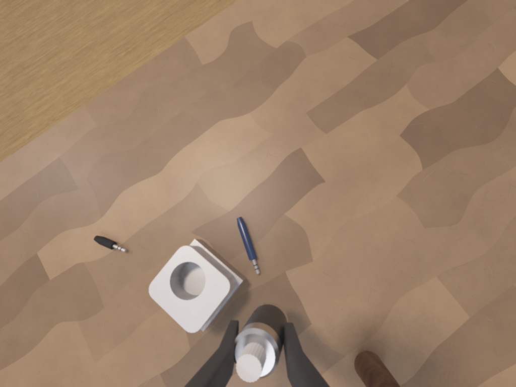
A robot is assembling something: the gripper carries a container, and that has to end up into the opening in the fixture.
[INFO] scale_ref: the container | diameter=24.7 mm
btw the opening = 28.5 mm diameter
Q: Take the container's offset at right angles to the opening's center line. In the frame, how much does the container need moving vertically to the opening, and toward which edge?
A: 23.5 mm, toward the top edge
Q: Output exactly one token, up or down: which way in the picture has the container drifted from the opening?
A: down
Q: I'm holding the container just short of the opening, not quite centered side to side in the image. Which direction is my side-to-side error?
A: Rightward.
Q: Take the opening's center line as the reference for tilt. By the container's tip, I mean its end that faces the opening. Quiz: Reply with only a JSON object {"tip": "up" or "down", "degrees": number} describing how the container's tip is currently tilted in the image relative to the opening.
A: {"tip": "up", "degrees": 6}
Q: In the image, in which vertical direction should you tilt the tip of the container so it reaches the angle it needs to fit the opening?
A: Down
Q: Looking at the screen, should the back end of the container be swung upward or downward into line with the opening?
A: upward
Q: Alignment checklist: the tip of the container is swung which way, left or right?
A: right
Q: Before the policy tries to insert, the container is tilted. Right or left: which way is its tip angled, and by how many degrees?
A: Right, 7 degrees
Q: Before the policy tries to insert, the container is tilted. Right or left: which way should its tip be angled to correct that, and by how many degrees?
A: Left, 7 degrees
